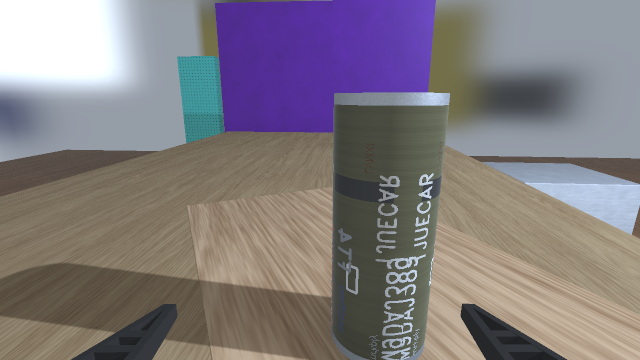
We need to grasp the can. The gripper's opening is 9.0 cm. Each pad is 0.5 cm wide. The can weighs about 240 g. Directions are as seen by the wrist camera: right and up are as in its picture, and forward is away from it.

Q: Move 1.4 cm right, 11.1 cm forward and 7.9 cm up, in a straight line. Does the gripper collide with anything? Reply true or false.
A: true
